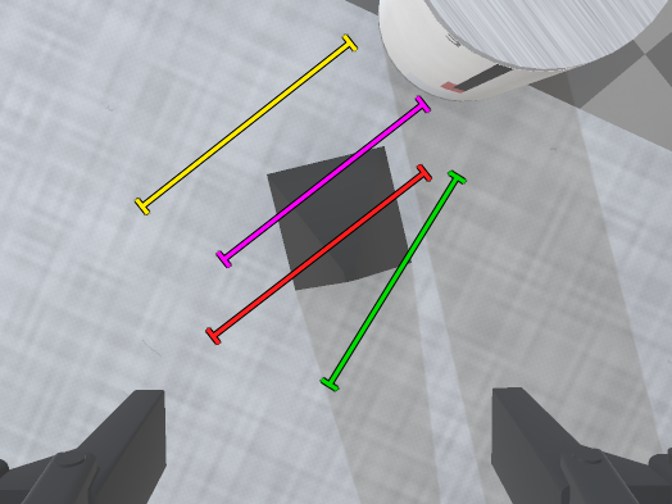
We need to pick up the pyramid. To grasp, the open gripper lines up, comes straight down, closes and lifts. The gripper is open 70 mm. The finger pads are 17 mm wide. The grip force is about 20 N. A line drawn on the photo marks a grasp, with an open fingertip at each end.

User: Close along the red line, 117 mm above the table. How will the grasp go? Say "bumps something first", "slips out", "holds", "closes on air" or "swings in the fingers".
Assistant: holds
